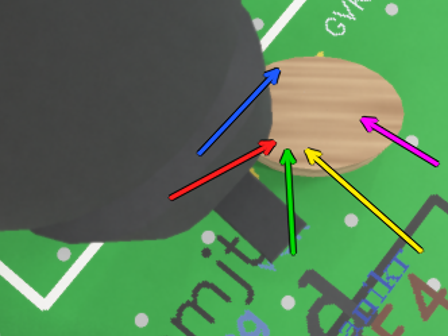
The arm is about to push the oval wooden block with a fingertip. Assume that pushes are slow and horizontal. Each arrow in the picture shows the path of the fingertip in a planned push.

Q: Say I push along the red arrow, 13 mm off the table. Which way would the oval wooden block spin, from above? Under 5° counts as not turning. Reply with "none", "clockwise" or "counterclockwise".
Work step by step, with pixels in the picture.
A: The push goes from (171, 197) to (273, 143).
In the picture, it goes mostly right.
The center of mass is at (314, 119).
The push's line passes through the center of mass.
Pushing right, through the center of mass, slides it with almost no turn.
Answer: none
